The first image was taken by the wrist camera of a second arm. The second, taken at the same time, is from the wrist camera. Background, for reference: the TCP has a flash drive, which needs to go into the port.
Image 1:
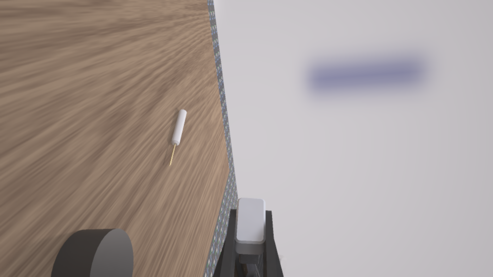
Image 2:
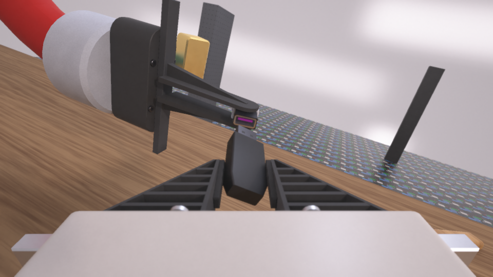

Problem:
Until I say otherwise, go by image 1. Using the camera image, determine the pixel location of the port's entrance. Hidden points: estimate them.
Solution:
(249, 245)
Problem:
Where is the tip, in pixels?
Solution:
(249, 258)
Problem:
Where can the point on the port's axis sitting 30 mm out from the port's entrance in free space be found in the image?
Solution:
(248, 270)
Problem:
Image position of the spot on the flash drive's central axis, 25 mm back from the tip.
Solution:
(242, 274)
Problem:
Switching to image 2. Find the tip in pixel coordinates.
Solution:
(245, 131)
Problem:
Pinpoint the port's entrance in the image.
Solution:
(245, 121)
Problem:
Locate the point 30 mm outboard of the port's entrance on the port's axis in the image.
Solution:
(244, 143)
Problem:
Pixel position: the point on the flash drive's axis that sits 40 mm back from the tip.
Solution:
(245, 179)
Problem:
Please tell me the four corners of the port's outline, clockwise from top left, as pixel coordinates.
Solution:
(236, 116), (255, 120), (253, 127), (234, 123)
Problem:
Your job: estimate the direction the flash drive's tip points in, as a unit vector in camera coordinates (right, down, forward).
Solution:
[0.01, -0.58, 0.82]
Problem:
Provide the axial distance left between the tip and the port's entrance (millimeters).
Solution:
15 mm
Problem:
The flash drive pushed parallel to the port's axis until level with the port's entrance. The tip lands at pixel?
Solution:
(245, 121)
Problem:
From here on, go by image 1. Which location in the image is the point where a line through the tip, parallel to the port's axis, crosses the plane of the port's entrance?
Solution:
(249, 244)
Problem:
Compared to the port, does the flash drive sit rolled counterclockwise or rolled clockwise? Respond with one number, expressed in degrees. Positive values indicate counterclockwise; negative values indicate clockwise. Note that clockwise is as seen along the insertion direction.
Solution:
-15
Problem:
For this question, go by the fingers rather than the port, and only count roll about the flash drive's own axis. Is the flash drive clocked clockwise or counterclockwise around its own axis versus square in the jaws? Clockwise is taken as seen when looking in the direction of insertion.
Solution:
Clockwise
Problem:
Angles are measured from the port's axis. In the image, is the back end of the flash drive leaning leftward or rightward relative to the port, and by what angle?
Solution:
Leftward, 8°
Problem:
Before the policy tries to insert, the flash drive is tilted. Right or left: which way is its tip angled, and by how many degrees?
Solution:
Right, 8 degrees
